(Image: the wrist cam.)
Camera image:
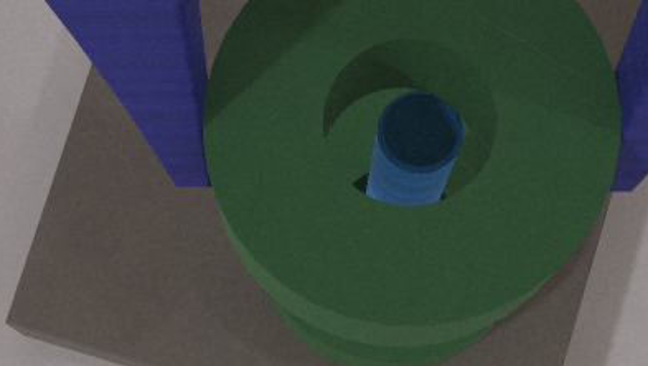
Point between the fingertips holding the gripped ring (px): [399, 164]
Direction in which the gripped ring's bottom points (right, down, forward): [0.06, 0.11, 0.99]
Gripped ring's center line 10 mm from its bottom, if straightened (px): [409, 123]
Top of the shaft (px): [420, 129]
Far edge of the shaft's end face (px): [430, 94]
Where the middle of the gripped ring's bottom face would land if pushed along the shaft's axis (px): [398, 166]

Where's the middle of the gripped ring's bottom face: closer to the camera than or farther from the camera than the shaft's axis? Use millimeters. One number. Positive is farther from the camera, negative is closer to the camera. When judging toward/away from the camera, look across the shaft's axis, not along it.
-3.7

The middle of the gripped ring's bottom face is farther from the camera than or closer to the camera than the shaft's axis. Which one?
Closer
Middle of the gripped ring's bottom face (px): [399, 163]
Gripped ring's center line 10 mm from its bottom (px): [409, 123]
